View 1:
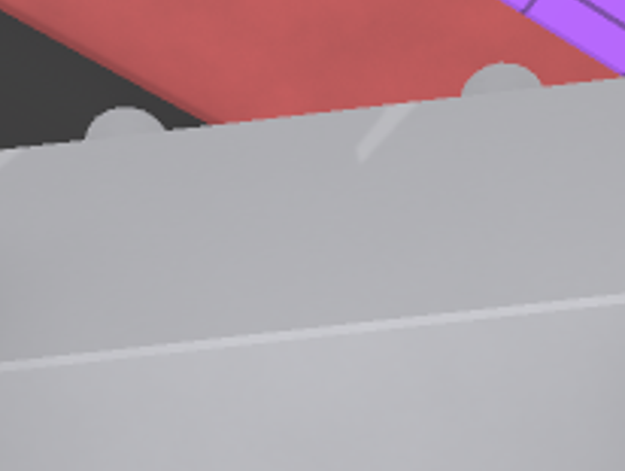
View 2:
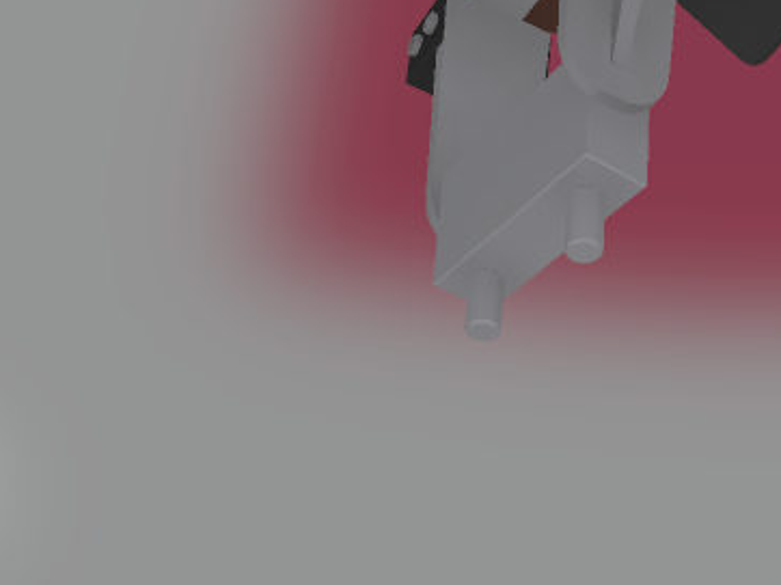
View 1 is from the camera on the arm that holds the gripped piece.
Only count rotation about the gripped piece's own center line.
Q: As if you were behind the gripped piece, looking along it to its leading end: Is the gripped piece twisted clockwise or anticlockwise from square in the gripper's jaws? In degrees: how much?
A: Anticlockwise, 6.4°
